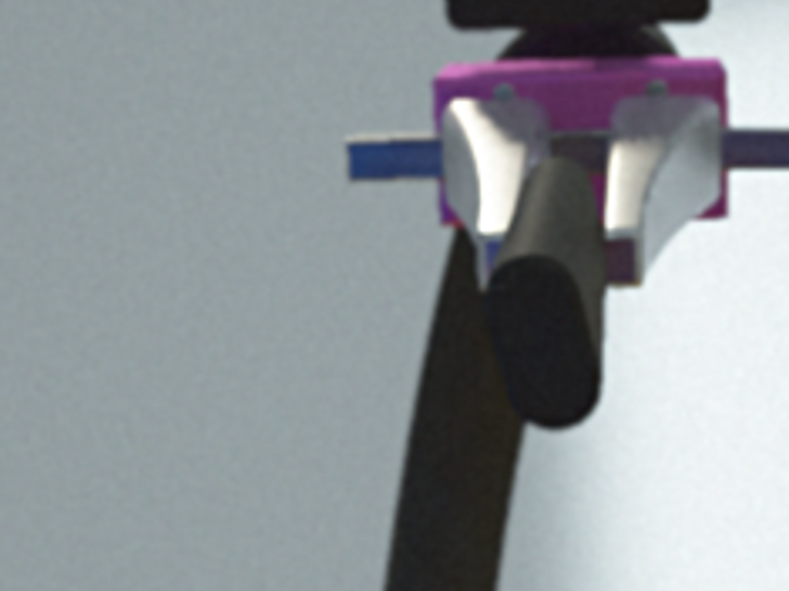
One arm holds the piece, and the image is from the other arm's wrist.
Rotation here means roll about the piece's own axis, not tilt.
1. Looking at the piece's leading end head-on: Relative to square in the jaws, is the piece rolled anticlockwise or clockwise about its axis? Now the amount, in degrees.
Anticlockwise, 12.6°
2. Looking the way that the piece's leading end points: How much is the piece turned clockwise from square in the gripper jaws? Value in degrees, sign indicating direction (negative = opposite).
12.6
